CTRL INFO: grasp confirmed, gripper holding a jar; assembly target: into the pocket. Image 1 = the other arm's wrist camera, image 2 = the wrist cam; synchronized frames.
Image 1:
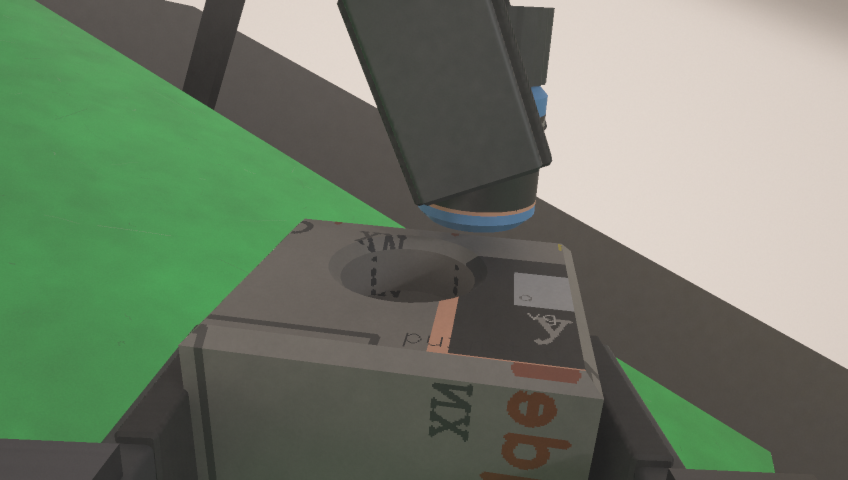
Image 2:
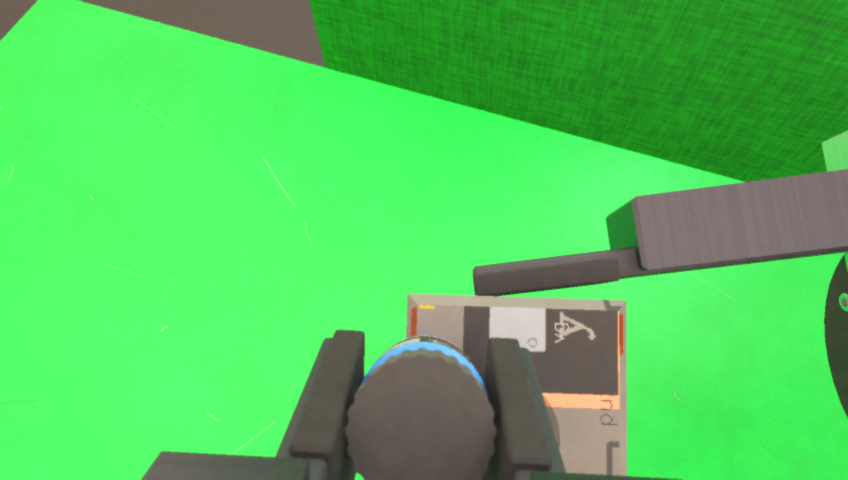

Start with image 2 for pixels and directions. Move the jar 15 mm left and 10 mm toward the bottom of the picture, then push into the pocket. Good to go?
No. That move goes the wrong way. Shift the jar 15 mm right and 10 mm toward the bottom of the picture. Then push it straight in.
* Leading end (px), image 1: (474, 215)
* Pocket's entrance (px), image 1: (408, 264)
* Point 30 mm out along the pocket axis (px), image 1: (415, 85)
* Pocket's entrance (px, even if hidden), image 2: (494, 438)
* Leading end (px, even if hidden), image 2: (424, 390)
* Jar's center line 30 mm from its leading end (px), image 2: (421, 420)
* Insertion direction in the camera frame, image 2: [0.01, 0.11, 0.99]
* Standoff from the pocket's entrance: 5 mm
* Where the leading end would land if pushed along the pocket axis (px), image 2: (424, 386)
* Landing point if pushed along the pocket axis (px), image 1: (472, 238)
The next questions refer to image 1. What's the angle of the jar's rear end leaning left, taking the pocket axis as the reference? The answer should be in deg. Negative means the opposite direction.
0
